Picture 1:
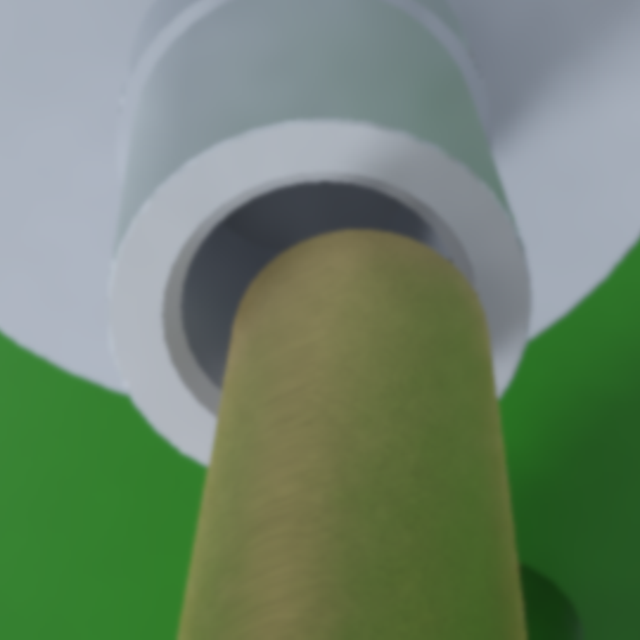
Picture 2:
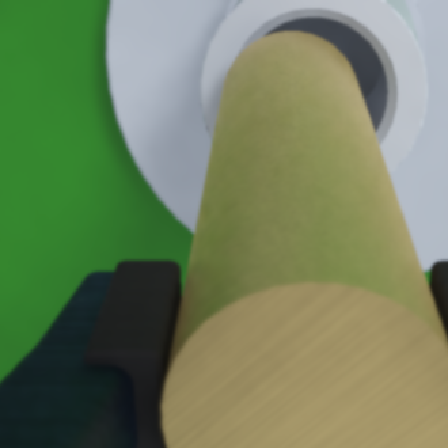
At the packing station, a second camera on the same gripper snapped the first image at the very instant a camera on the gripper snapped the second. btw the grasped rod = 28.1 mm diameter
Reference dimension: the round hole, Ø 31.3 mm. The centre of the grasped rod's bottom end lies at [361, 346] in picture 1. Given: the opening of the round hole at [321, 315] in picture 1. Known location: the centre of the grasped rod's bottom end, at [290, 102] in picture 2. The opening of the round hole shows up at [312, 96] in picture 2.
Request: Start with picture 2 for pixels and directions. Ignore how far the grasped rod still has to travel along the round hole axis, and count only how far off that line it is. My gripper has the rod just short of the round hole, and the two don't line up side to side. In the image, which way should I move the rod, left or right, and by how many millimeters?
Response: Right, 4 mm

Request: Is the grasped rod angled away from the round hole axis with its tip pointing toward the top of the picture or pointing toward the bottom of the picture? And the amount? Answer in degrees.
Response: 0°

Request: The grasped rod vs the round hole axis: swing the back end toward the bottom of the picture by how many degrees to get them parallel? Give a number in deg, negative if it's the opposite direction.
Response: 0

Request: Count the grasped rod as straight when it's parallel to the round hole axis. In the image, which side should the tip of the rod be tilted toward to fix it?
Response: Right
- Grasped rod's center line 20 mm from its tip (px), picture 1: [358, 449]
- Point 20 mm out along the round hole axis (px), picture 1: [331, 417]
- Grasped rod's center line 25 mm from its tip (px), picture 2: [292, 137]
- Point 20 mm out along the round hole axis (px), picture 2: [306, 121]
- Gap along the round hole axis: 5 mm
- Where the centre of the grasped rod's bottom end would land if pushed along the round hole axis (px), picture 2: [292, 96]
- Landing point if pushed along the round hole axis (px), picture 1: [358, 322]

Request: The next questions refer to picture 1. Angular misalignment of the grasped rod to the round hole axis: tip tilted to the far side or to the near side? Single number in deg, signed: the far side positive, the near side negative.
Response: 2
